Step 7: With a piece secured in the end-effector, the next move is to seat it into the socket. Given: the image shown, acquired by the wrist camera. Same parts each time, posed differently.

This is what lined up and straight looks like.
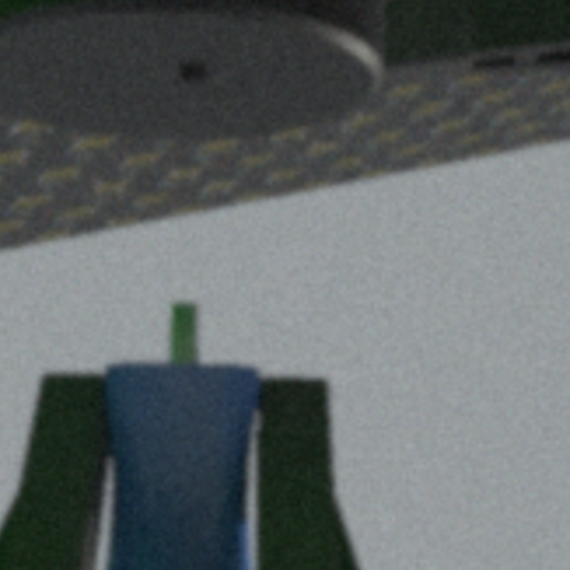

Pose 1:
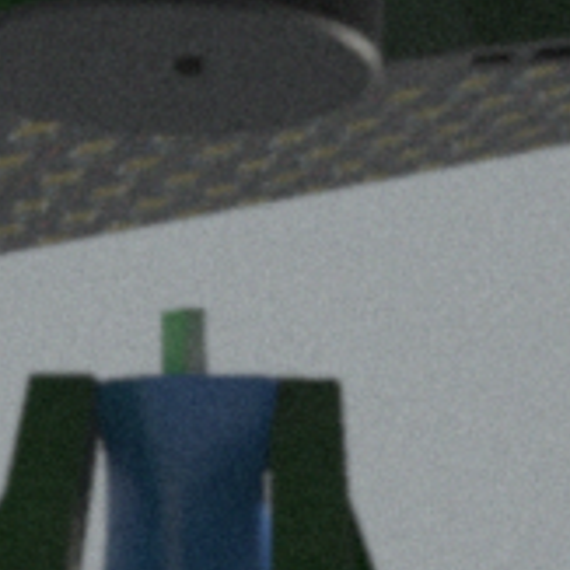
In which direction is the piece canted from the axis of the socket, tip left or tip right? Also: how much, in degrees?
left, 2.0°
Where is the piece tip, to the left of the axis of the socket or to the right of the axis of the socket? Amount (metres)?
0.000 m

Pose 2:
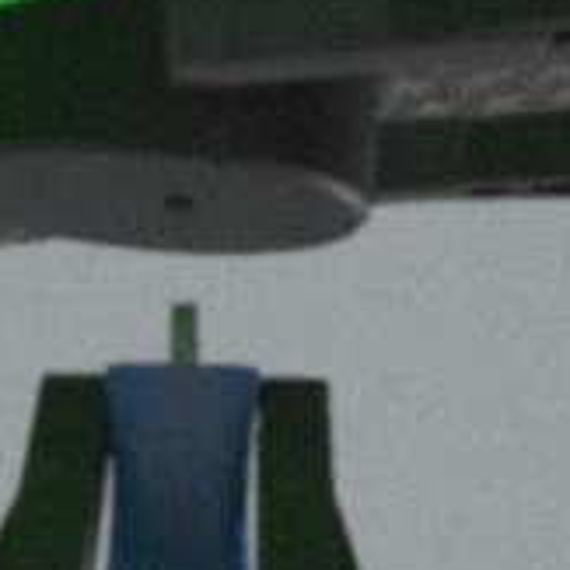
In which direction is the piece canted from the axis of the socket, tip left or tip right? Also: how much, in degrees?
left, 3.6°
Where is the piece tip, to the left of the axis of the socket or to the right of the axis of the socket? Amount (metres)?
right, 0.002 m
